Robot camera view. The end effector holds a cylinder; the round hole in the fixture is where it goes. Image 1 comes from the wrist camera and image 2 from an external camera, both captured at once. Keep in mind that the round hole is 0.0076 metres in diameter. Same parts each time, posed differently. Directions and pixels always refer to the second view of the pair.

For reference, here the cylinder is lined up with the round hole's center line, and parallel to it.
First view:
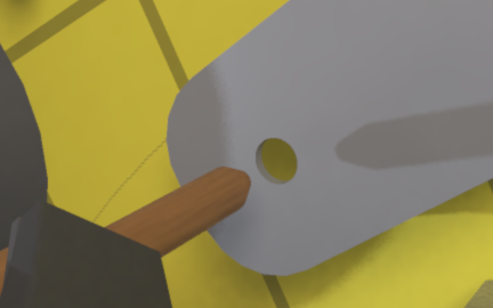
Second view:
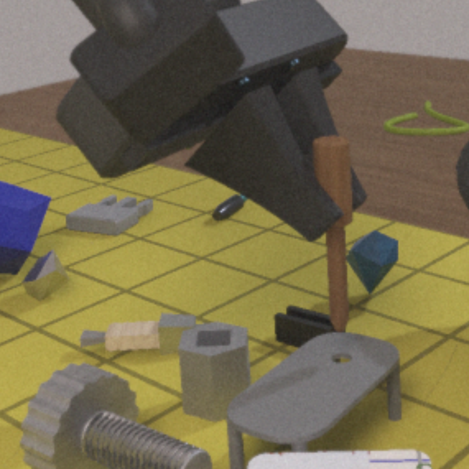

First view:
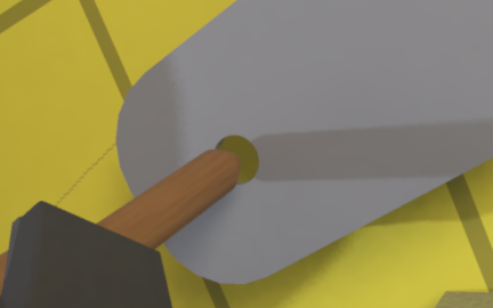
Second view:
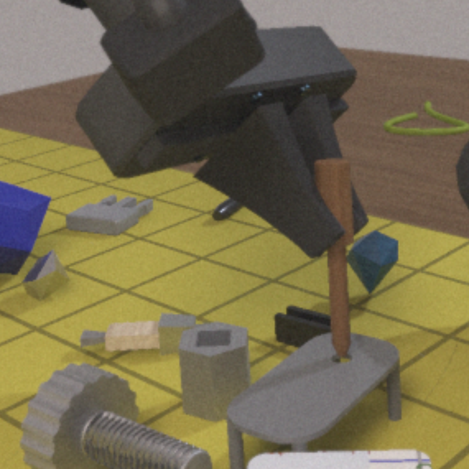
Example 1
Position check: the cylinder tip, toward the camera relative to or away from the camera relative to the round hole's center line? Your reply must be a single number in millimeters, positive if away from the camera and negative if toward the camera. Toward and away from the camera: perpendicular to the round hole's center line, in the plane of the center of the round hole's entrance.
0.2
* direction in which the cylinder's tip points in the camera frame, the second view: [0.05, 1.00, 0.00]

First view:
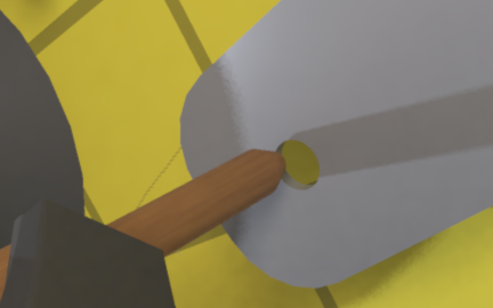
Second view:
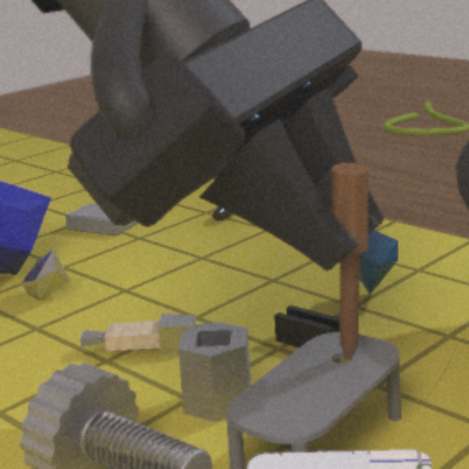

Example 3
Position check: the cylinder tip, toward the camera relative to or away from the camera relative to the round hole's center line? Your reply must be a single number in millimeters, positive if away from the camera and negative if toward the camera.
0.9
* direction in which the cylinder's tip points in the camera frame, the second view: [0.01, 0.99, 0.16]
